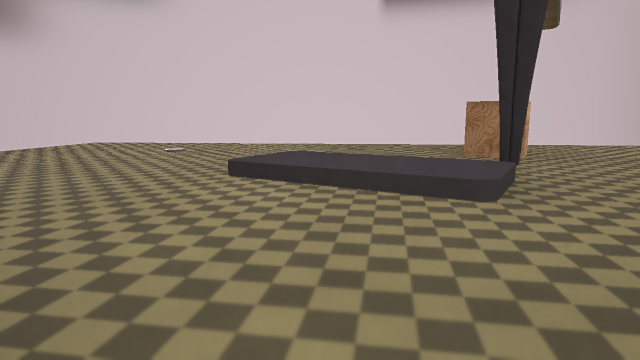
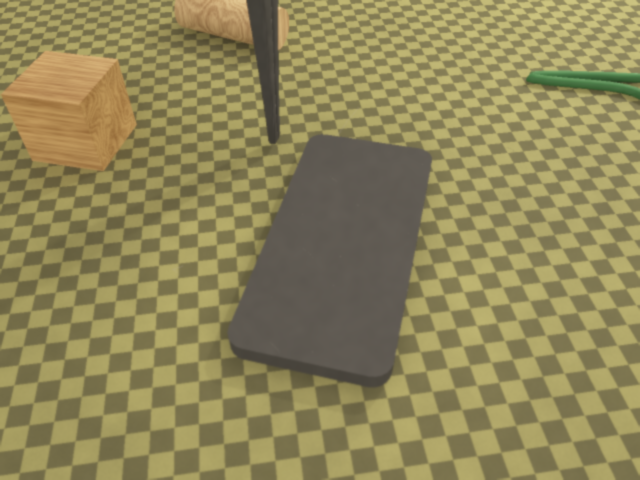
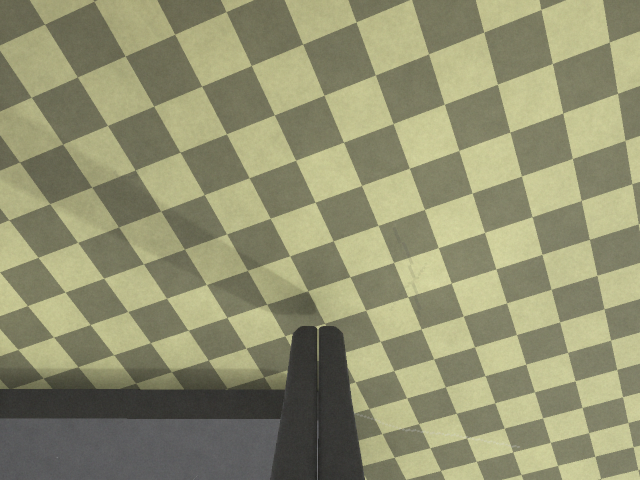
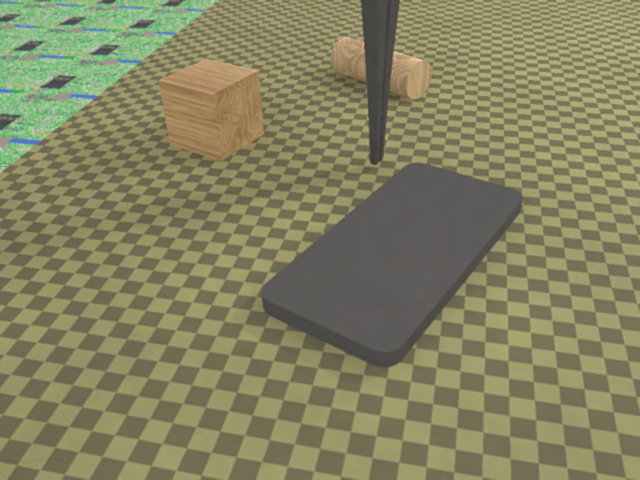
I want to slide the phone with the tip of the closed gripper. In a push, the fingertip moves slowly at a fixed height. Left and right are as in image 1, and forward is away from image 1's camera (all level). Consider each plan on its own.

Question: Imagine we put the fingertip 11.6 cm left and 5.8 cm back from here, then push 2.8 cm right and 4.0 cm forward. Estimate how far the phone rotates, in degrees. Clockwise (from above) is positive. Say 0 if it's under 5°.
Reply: 0

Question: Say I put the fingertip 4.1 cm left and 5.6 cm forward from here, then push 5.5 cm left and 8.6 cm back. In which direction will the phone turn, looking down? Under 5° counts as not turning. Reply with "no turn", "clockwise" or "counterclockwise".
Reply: no turn

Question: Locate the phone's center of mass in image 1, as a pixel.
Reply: (362, 168)

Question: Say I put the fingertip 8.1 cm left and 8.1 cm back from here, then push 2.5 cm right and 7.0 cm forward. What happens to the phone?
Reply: It slides, and turns counterclockwise by about 30° (seen from above).

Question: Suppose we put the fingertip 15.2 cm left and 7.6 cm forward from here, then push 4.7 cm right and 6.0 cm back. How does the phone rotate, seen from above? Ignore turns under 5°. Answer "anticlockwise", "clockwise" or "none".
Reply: none

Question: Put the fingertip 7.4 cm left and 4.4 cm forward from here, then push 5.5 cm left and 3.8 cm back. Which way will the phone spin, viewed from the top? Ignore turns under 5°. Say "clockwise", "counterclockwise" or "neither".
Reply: counterclockwise

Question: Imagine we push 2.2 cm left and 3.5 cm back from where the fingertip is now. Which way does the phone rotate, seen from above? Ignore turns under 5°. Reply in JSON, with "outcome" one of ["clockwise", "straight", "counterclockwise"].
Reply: {"outcome": "clockwise"}

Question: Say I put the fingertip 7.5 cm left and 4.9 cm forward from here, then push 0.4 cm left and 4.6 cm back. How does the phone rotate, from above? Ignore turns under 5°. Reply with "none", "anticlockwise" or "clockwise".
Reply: none

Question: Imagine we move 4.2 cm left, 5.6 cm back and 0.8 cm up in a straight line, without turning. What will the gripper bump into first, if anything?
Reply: The phone
